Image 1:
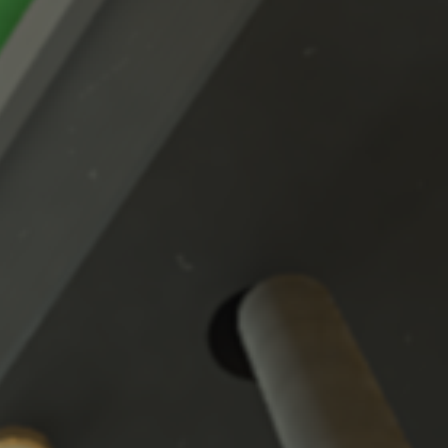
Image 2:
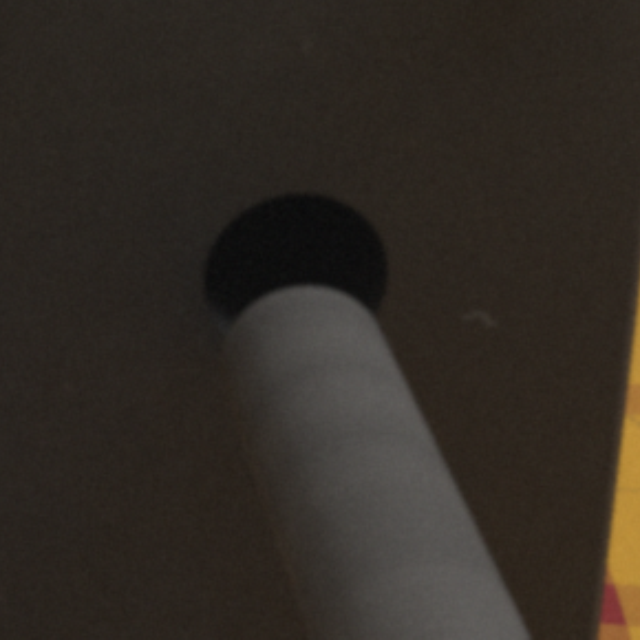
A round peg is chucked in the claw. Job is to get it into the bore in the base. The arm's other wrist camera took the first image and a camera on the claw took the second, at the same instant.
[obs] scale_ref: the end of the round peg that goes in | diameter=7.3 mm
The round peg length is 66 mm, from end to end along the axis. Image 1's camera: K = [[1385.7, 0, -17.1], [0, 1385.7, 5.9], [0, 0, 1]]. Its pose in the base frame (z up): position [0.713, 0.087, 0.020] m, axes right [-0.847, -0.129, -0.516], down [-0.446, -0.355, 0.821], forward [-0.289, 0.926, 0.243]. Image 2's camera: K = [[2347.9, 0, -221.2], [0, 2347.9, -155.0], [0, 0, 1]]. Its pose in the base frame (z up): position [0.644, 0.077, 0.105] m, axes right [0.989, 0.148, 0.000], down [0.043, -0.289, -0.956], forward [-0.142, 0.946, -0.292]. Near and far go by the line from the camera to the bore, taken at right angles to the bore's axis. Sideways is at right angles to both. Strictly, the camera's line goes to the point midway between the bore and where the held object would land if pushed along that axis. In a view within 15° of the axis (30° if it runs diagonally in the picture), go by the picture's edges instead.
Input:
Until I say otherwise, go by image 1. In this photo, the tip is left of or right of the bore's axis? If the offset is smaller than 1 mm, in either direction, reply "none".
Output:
right
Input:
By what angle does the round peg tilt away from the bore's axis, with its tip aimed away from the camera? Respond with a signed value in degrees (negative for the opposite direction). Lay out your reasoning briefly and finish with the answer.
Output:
If it were straight, the round peg would be seen about 31° from end-on
It's seen about 31° from end-on
Its back end leans 31 - 31 = 0°
Final answer: 0
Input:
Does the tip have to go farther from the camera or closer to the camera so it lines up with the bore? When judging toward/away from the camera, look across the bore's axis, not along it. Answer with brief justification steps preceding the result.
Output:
Image 1: tip at (287,318), bore at (260,334)
Image 2: tip at (302,360), bore at (295,277)
Let g be the gap along the axis, d the offset away from image 1's camera, and s the offset to the right in image 1
s ≈ 2.4 mm
In image 1 it looks -0.5 mm out along the axis: 0.53 g + 0.85 d - 0.02 s = -0.5
In image 2 it looks 3.4 mm out along the axis: 0.5 g - 0.76 d + 0.42 s = 3.4
Solving: g = 2.0 mm, d = -1.8 mm
Final answer: farther
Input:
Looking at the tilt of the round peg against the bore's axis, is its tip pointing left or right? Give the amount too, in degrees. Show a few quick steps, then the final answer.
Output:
Tip at (287,318)
10 mm back along its center line: (319,390)
If it were straight, that would be at (318,391)
The difference has a component of 1.2 px right
At about 14.77 px/mm, that's 1.2 / 14.77 = 0.1 mm
Its back end leans asin(0.1 / 10) = 1° that way, so its tip points left
Final answer: 1° left
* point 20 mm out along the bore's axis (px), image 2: (410,533)
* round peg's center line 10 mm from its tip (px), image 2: (354,487)
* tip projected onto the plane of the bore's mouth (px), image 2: (292,337)
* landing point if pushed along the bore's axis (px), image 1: (281,304)
